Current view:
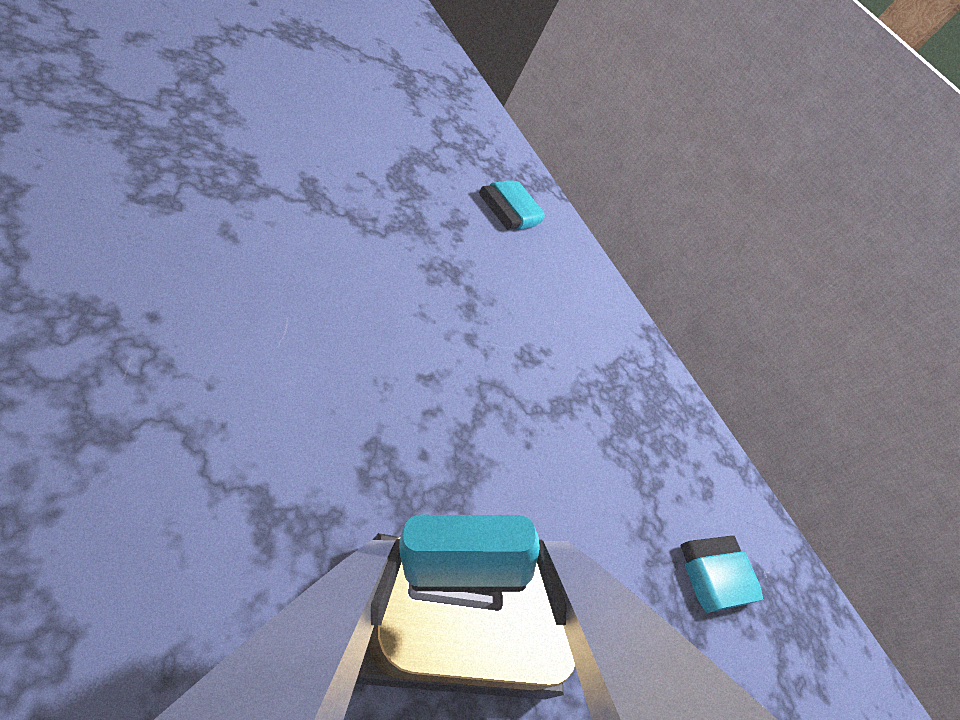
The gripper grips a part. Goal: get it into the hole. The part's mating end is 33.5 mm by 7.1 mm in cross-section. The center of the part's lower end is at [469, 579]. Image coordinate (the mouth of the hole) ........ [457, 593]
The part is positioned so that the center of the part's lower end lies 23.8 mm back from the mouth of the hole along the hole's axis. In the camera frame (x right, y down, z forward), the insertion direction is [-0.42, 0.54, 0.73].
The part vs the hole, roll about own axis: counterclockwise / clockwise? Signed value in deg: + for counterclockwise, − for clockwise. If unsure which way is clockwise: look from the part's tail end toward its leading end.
0
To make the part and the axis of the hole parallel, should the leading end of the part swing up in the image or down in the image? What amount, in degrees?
6 degrees up
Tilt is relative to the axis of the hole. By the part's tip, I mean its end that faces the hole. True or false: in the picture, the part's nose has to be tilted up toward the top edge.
True
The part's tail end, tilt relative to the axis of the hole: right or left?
Left
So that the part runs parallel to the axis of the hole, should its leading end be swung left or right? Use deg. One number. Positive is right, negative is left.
-24
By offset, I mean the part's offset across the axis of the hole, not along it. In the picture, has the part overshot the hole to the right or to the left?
It has overshot to the left.
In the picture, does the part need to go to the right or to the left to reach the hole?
It needs to go to the right.
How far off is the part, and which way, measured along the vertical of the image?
2.4 mm toward the bottom
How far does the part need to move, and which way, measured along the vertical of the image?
2.4 mm toward the top
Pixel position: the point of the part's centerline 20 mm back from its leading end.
[469, 550]
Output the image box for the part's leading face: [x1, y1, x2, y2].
[411, 567, 526, 592]
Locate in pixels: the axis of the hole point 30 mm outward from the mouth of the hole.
[497, 568]
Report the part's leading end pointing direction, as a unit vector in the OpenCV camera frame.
[-0.02, 0.67, 0.74]
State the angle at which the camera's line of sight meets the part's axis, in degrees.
21
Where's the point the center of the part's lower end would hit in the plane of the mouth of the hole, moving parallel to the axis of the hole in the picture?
[439, 599]
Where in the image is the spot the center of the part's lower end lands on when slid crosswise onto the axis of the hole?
[488, 574]
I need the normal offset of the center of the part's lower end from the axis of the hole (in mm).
6.6
